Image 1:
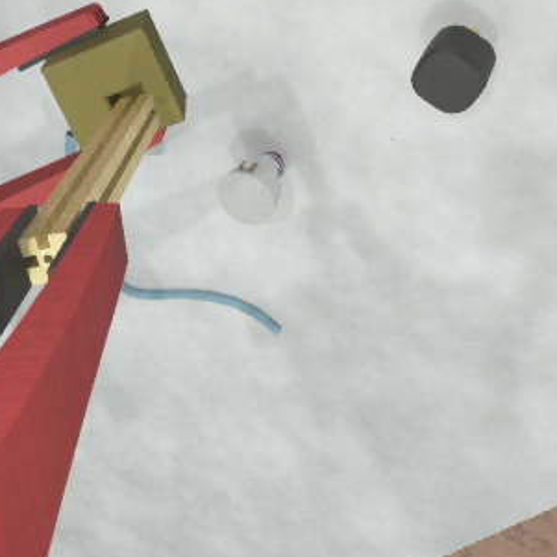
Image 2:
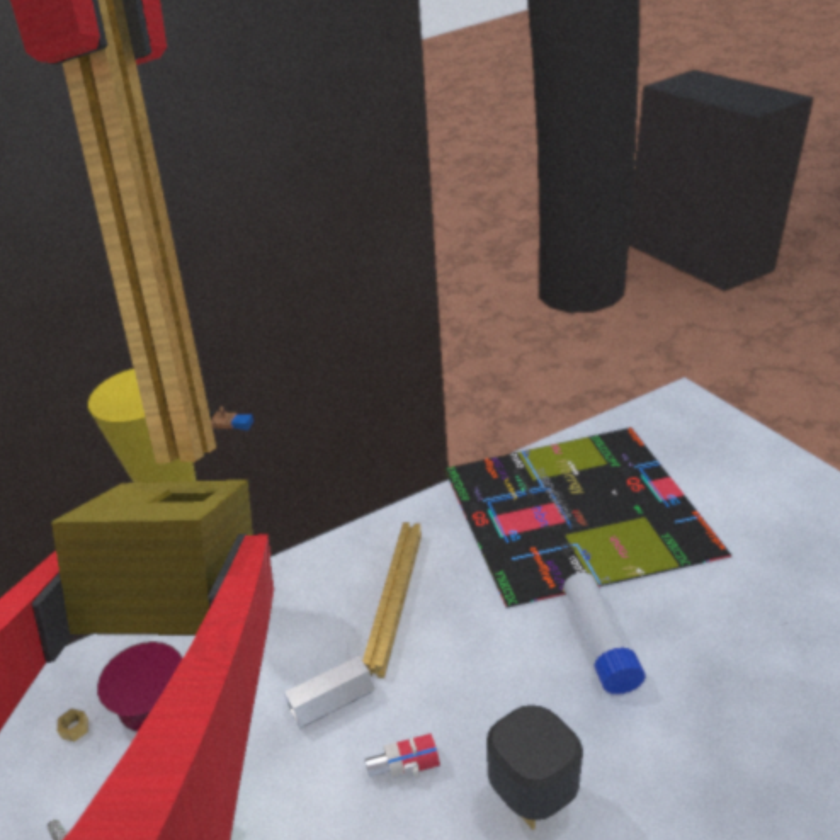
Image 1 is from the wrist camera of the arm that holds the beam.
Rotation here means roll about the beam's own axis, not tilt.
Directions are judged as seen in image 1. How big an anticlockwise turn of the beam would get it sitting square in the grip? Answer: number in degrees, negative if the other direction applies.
-7.3
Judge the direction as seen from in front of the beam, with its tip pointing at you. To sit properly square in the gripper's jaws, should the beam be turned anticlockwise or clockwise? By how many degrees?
anticlockwise, 7.3°
